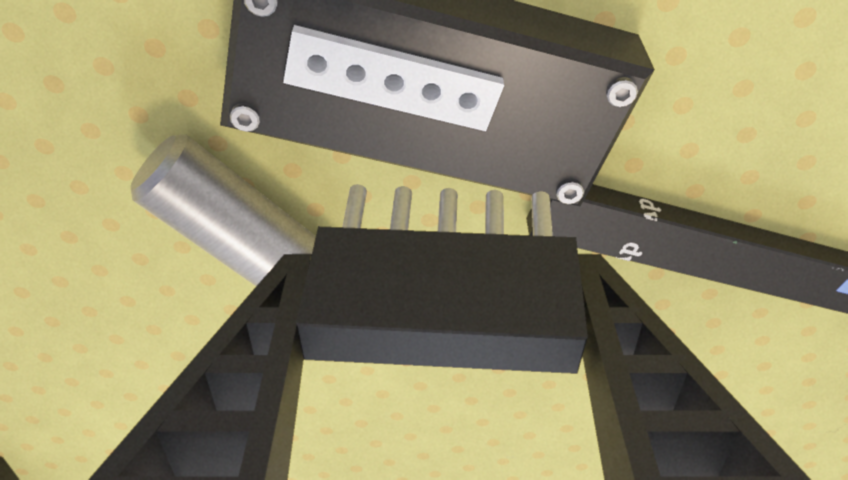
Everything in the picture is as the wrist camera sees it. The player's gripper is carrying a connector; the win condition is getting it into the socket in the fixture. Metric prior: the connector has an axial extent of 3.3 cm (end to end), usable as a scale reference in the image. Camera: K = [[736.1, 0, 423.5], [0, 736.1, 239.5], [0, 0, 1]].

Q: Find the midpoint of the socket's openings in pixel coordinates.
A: [393, 83]

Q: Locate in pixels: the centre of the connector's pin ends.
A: [448, 194]

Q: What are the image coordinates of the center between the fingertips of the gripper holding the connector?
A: [441, 266]

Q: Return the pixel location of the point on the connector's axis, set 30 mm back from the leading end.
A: [440, 332]

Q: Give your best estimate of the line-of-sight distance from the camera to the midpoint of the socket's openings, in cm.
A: 15.5 cm

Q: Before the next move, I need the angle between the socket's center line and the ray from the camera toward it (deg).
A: 30°

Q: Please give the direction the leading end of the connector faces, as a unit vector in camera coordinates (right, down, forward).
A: [0.06, -0.72, 0.69]

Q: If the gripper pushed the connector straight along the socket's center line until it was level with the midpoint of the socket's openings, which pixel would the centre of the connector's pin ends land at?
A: [445, 97]

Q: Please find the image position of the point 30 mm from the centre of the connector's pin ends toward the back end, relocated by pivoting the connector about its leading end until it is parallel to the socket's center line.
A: [453, 323]

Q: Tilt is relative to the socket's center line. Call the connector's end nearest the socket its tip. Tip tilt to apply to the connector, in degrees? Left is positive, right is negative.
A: +3°

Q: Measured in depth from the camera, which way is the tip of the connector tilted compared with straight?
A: Toward the camera

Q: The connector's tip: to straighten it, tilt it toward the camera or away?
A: Away, by 4°.

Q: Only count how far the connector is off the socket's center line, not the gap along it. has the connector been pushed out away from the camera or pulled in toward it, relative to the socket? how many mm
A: pushed out away from the camera, 3.1 mm

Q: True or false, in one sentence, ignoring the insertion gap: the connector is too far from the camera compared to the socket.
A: True, it is too far from the camera.

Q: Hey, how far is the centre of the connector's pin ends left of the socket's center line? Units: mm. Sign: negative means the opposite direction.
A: -10.7

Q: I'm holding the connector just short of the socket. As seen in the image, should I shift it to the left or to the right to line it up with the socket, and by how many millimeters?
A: To the left, 10.7 mm

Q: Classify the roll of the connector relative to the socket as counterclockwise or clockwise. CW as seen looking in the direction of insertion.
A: Counterclockwise

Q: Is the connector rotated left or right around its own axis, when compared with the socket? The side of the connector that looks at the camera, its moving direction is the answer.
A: Left
